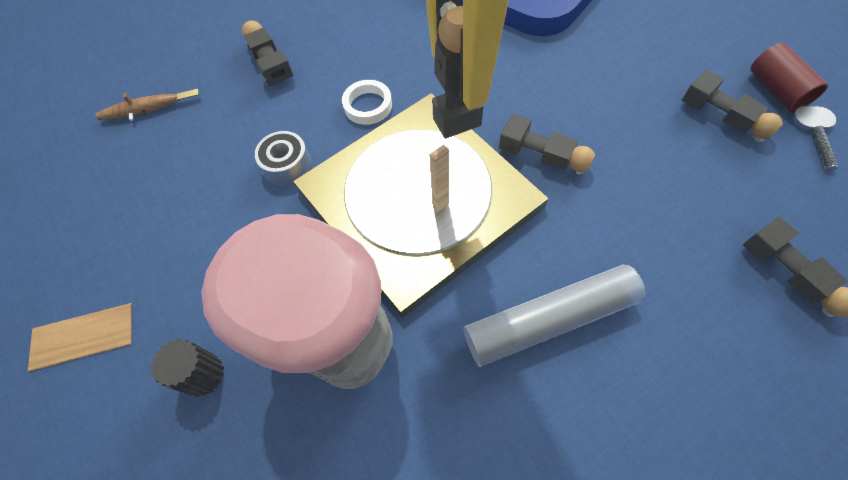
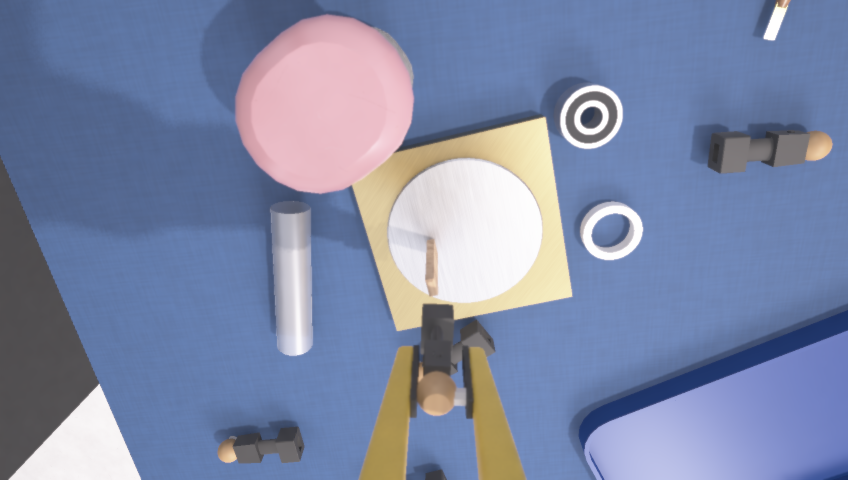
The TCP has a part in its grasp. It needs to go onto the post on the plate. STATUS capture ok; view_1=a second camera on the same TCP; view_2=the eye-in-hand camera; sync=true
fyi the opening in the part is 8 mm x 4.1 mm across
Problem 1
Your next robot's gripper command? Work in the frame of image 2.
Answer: Turn the part 16° counterclockwise, as seen from its back end. Move the part 2.2 mm left and 8.6 mm closer to the camera. Then slide it straight on.

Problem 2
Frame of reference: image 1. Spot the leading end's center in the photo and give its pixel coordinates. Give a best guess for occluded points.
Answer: (457, 121)

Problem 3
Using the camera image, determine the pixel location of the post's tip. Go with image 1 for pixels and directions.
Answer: (439, 150)

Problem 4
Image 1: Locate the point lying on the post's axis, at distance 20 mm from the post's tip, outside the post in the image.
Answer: (438, 114)

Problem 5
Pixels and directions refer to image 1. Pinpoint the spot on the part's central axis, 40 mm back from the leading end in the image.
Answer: (459, 30)

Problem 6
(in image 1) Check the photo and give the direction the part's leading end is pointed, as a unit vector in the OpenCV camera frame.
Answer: [0.04, 0.44, 0.90]

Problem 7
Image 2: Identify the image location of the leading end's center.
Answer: (437, 321)

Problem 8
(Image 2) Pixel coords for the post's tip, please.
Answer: (431, 288)

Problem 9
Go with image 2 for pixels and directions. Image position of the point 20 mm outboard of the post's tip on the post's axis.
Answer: (431, 316)

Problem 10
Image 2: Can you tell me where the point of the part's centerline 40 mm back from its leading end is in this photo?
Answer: (436, 393)

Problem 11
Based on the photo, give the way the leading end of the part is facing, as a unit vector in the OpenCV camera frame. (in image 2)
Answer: [0.02, -0.38, 0.92]

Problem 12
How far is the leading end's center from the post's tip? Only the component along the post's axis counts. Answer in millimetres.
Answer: 9.4 mm

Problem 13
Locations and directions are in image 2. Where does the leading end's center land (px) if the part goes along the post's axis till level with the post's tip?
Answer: (437, 308)

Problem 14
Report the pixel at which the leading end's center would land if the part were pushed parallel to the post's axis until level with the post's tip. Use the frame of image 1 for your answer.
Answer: (456, 138)
